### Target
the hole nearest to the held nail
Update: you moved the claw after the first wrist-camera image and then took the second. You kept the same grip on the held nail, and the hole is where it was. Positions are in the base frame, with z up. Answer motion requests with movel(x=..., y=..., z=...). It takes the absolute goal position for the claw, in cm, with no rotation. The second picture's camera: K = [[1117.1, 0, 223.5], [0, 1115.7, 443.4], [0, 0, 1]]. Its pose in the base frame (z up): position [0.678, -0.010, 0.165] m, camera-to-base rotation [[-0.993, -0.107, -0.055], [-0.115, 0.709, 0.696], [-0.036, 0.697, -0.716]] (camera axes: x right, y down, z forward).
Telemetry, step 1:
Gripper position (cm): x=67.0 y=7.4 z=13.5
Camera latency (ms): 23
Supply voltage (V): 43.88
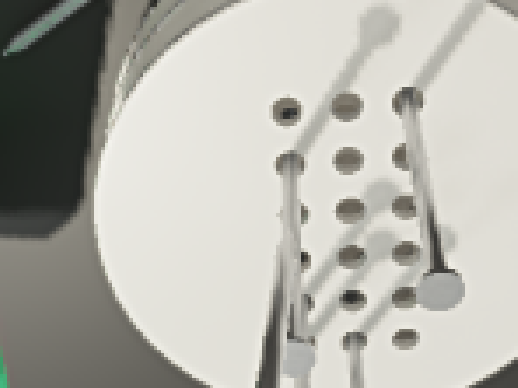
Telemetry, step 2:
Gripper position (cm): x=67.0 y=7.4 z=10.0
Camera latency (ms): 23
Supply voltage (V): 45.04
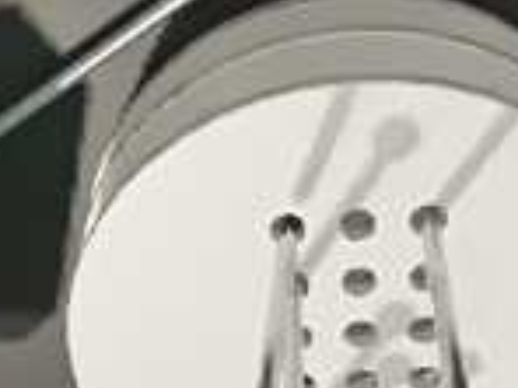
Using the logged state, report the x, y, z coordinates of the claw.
x=67.0 y=7.4 z=10.0

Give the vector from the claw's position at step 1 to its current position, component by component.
x=0.0 y=0.0 z=-3.5

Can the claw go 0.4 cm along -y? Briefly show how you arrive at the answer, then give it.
Now at x=67.0 y=7.4 z=10.0
Move by x=0.0 y=-0.4 z=0.0
x: 67.0 + 0.0 = 67.0
y: 7.4 - 0.4 = 7.0
z: 10.0 + 0.0 = 10.0
Answer: movel(x=67.0, y=7.0, z=10.0)
